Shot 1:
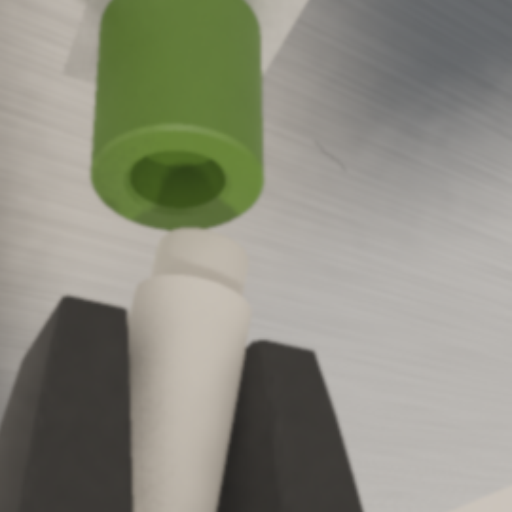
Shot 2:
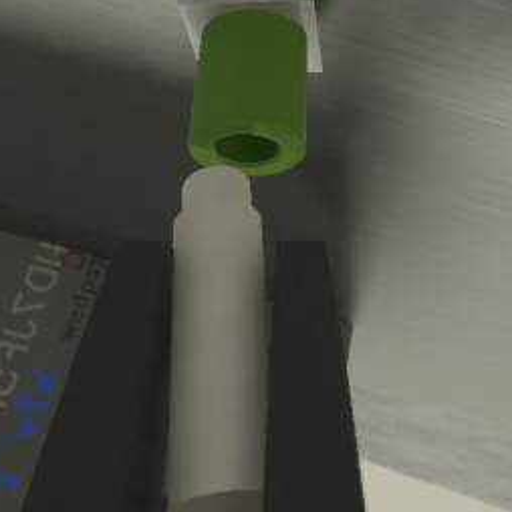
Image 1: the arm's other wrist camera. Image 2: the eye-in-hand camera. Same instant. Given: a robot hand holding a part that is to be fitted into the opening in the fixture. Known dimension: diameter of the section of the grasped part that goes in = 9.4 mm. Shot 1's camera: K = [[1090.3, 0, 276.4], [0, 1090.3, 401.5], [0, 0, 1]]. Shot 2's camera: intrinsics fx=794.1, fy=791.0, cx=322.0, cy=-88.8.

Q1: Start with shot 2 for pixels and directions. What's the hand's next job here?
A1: Tilt the part's rear end 6° left and 9° to the far side, pivoting on its tip. Move the part 4.0 mm right and 1.5 mm to the far side. Then slide it straight in.
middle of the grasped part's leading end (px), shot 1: [203, 251]
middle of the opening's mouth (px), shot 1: [177, 184]
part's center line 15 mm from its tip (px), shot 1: [176, 386]
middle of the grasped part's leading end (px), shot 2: [216, 184]
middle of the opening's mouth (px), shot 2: [246, 151]
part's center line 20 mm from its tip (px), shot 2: [220, 330]
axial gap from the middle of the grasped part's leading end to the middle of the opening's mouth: 5.8 mm
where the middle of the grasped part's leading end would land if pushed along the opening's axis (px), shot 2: [220, 145]
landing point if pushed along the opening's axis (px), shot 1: [204, 204]

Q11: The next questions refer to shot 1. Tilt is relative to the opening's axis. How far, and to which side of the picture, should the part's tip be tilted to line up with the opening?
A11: 10° to the left
